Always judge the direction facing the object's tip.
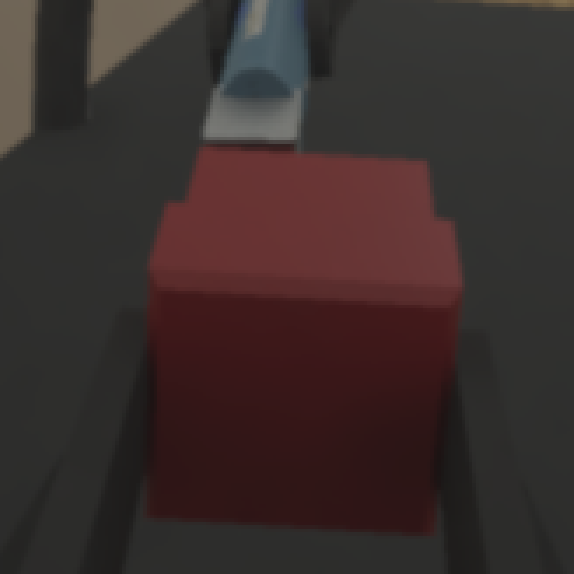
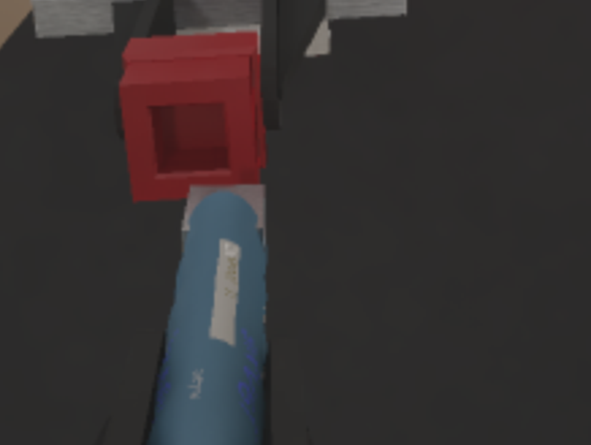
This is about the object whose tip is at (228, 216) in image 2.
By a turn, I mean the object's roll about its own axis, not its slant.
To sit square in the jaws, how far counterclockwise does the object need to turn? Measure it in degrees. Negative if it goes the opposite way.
6.9

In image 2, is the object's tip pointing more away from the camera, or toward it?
away

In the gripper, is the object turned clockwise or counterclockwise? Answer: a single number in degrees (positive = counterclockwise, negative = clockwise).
-6.9
